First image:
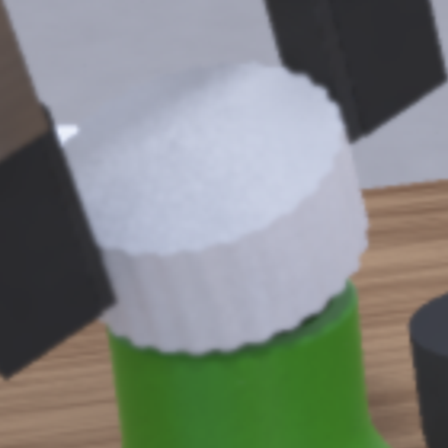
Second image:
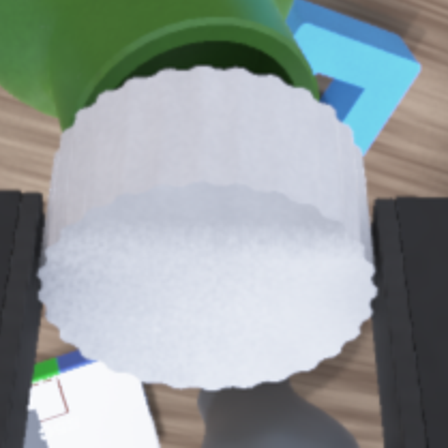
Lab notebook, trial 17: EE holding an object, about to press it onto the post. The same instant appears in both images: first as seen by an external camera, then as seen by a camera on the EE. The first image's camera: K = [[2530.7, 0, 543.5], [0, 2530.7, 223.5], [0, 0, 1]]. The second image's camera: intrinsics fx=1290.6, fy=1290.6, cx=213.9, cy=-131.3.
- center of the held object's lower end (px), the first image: (226, 252)
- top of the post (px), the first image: (231, 301)
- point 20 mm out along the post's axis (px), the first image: (215, 151)
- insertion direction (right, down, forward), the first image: [0.05, 0.92, 0.39]
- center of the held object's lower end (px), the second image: (208, 177)
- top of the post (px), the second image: (198, 130)
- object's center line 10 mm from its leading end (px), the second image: (207, 249)
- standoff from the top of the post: 7.2 mm
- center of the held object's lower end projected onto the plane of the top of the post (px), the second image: (193, 138)
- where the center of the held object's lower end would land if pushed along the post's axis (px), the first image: (232, 305)

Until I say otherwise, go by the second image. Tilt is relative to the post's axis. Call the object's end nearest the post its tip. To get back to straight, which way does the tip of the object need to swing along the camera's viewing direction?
Away from the camera

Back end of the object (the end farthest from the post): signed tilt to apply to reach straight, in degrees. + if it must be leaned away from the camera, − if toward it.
-4.5°

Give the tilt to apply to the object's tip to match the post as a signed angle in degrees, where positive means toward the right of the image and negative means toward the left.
-17.8°

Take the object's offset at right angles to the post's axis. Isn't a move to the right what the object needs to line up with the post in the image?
Yes

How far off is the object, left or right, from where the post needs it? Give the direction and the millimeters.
0.9 mm left

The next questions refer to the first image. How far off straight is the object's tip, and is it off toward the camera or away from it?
16.4°, away from the camera

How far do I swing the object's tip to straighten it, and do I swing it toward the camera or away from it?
16.4°, toward the camera
